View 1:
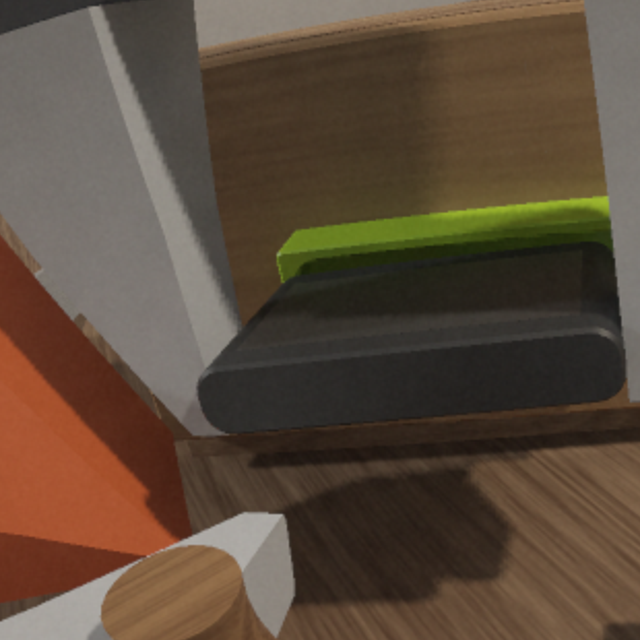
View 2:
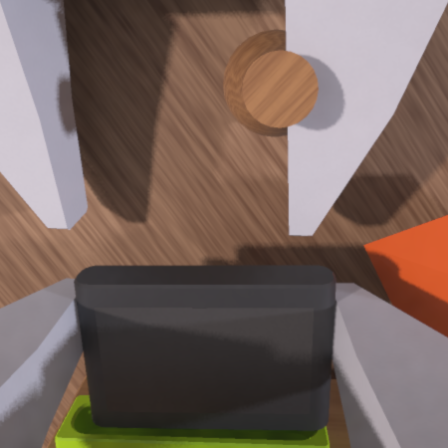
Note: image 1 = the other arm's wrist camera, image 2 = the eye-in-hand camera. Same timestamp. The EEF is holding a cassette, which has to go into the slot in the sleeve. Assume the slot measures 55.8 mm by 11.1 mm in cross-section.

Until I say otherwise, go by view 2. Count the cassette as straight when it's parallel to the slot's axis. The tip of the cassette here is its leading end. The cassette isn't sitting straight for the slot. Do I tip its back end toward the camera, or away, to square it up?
Away

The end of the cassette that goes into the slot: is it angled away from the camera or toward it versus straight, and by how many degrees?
Away from the camera, 5°

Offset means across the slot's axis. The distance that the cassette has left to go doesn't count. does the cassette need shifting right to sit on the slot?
no

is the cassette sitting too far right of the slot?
yes
